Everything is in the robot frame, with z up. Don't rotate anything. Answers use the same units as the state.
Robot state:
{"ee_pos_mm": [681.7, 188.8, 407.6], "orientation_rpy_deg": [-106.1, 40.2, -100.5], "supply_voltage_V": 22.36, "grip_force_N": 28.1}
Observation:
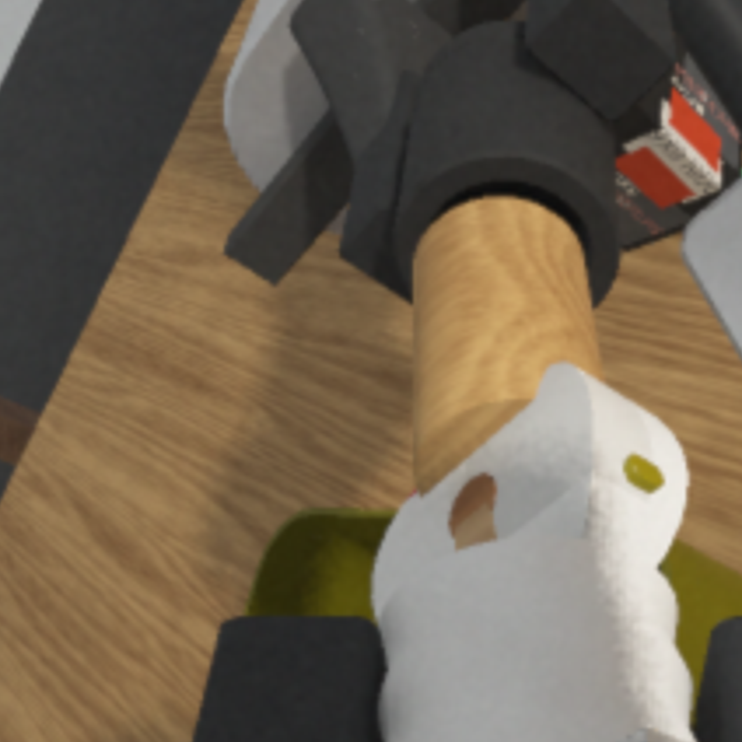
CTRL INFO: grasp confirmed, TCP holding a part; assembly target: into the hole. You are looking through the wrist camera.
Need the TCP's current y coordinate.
188.8

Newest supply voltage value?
22.36 V
